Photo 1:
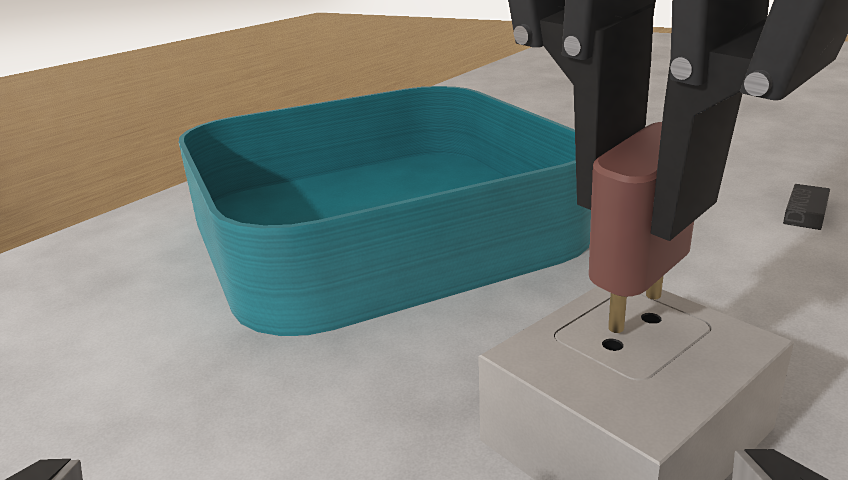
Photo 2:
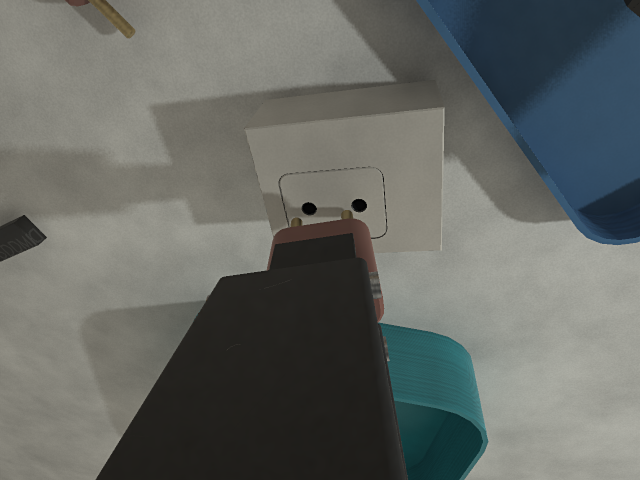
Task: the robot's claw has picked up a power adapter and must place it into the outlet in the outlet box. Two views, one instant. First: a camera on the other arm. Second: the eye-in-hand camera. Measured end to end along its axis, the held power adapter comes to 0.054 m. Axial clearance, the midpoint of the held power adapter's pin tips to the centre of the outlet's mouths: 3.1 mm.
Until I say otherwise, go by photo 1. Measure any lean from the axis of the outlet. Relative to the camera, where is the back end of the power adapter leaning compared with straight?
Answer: Toward the camera
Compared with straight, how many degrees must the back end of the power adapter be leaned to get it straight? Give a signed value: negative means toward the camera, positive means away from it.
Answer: +9°
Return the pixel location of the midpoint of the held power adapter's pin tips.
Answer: (635, 312)
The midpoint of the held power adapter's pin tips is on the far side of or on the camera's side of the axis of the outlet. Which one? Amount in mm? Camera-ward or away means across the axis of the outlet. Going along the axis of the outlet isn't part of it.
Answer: Far side, 5.3 mm
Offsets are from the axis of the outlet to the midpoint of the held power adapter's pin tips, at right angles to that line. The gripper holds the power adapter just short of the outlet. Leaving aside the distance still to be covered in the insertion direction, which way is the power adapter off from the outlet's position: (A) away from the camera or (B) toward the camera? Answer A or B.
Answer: A
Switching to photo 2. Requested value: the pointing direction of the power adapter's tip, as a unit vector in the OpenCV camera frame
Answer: [0.00, -0.51, 0.86]
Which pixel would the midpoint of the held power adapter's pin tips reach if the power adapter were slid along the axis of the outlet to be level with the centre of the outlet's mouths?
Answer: (322, 213)
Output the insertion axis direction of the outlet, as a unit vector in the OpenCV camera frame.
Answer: [0.13, -0.59, 0.80]
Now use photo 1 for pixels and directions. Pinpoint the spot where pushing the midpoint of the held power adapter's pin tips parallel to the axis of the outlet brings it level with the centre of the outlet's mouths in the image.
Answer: (634, 321)
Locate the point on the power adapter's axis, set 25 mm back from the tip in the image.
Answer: (641, 242)
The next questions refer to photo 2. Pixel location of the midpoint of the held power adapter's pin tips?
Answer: (321, 218)
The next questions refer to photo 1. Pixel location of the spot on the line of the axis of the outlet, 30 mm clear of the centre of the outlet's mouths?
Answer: (642, 237)
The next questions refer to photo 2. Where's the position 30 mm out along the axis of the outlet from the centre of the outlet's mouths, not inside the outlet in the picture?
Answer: (324, 256)
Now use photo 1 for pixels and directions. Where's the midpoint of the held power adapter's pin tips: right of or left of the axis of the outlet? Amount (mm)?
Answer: Right, 0.2 mm
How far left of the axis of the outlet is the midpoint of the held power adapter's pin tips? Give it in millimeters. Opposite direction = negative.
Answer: -0.2
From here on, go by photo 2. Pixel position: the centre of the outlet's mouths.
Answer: (333, 207)
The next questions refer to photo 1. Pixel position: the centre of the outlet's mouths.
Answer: (632, 331)
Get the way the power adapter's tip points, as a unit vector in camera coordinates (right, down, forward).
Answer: [0.11, 0.82, 0.57]
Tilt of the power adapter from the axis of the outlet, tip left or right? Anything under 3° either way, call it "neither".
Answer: neither
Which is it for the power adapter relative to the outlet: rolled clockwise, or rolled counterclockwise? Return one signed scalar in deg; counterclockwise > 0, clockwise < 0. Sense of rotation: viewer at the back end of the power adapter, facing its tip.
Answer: +1
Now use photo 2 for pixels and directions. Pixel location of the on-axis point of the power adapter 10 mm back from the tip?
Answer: (321, 231)
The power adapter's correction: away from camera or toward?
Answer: Toward the camera.
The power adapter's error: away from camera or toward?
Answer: Away from the camera.
